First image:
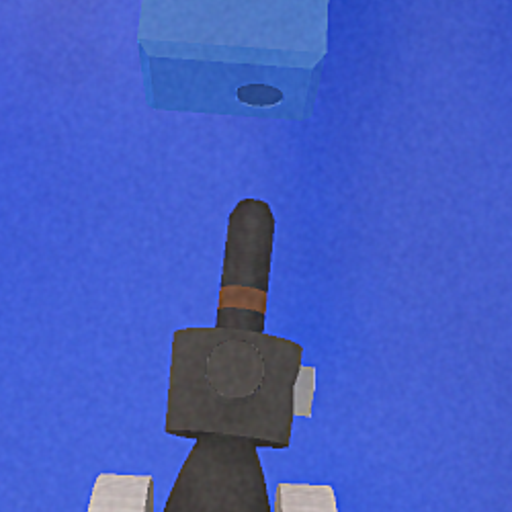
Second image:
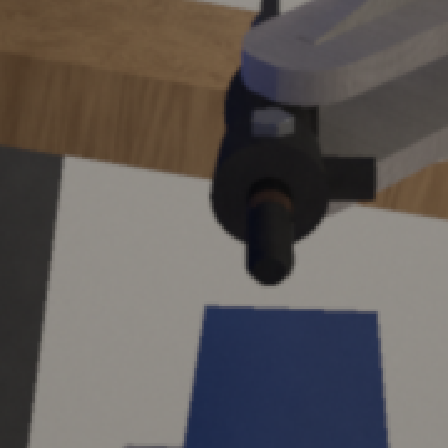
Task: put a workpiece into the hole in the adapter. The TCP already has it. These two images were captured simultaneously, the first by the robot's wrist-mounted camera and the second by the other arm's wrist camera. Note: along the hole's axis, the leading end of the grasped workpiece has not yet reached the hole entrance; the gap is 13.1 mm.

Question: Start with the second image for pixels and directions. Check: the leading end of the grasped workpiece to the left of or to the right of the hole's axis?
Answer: left
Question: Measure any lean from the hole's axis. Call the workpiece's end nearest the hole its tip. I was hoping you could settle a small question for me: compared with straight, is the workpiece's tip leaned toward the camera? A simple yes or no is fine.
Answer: Yes
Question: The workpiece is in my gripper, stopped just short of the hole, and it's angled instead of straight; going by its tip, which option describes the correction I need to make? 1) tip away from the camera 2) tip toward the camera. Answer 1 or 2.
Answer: 1
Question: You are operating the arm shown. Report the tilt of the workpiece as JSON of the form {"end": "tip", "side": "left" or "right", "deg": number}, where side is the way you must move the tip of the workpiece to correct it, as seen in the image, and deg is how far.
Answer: {"end": "tip", "side": "left", "deg": 2}
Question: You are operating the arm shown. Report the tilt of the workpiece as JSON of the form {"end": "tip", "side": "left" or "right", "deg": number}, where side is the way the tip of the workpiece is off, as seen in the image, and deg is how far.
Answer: {"end": "tip", "side": "right", "deg": 2}
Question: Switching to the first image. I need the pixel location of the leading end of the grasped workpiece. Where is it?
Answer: [253, 204]
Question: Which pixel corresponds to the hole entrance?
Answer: [259, 96]
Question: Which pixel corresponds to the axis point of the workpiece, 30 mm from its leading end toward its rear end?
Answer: [221, 481]
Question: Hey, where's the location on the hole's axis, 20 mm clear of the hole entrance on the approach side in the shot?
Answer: [247, 258]
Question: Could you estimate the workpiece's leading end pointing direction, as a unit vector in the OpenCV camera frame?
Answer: [0.12, -0.93, 0.35]
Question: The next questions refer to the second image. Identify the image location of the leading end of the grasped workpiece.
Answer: [269, 272]
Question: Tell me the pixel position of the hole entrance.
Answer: [279, 359]
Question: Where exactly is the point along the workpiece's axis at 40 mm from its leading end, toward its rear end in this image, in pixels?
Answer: [269, 110]
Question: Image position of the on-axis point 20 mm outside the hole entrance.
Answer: [285, 237]
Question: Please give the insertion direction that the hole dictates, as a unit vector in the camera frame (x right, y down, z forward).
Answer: [-0.02, 0.41, -0.91]
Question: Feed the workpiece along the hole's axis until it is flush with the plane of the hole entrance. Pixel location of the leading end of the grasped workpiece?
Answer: [264, 356]
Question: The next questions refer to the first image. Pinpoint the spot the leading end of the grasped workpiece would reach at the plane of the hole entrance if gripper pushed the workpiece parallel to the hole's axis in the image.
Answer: [260, 102]
